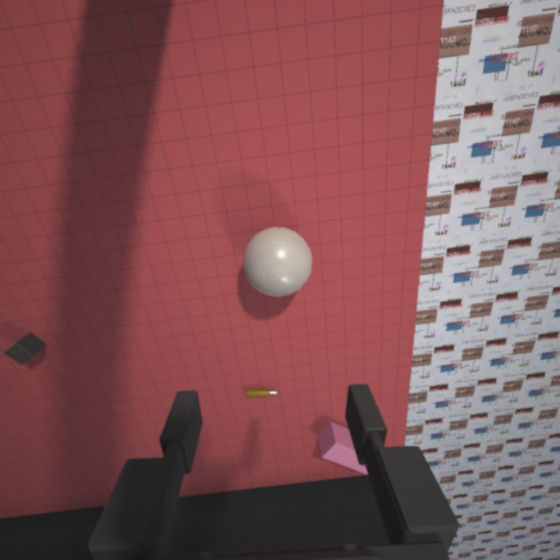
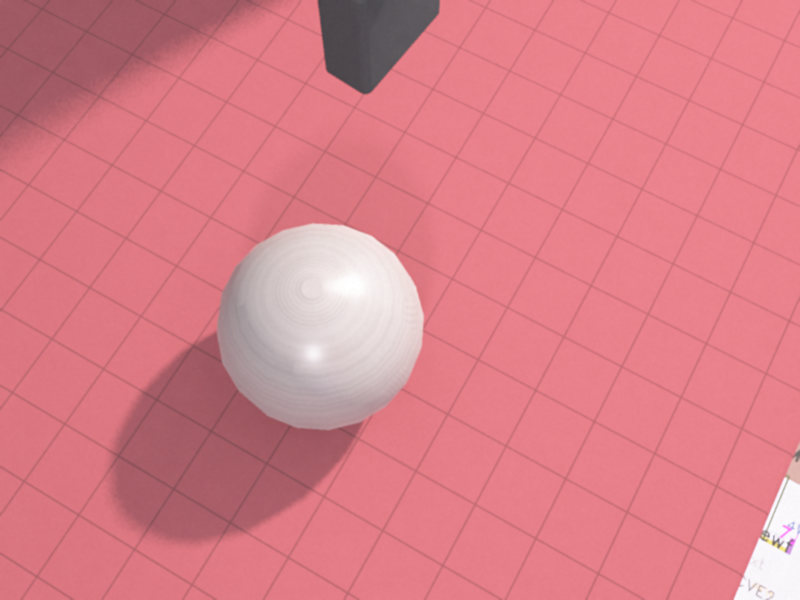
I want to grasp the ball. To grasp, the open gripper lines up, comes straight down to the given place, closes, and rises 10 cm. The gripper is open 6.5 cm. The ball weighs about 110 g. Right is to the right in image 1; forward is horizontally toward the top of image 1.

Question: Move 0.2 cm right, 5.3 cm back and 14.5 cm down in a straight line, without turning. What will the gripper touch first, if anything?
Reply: Nothing
